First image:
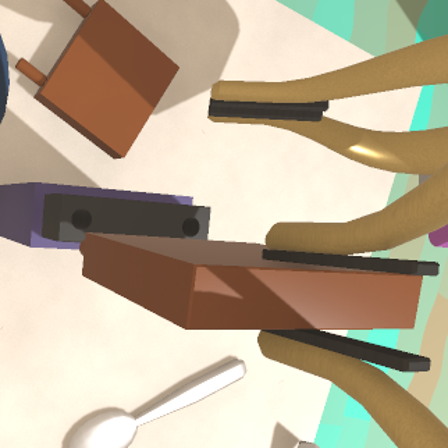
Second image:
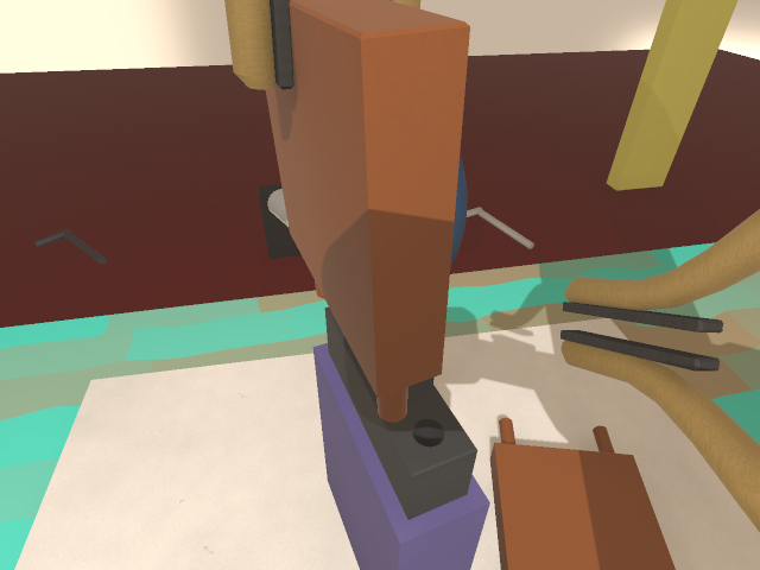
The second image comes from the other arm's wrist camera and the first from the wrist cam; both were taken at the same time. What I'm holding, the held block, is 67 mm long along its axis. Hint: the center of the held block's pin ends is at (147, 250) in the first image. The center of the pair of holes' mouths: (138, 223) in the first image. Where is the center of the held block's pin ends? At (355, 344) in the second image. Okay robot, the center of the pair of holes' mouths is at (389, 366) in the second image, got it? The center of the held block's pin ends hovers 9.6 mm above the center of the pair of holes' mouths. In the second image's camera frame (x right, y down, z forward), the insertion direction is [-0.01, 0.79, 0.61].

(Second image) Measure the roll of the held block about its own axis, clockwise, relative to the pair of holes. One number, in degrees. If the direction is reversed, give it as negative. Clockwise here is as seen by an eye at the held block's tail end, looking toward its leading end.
0
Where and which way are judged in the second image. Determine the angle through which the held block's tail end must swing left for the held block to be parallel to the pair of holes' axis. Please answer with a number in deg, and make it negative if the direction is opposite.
-2
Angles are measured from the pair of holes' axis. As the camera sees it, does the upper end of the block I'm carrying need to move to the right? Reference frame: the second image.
Yes
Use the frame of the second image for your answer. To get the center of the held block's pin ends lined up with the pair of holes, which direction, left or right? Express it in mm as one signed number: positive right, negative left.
7.8
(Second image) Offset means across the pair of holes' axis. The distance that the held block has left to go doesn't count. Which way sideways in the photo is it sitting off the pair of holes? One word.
left
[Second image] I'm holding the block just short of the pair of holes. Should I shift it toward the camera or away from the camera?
I should shift it away from the camera.
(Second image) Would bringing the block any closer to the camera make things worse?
Yes
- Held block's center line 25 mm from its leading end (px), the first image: (191, 263)
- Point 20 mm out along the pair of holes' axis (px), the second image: (391, 303)
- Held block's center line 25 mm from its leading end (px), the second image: (348, 252)
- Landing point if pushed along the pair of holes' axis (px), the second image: (356, 373)
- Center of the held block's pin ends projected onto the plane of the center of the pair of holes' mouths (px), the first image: (133, 247)
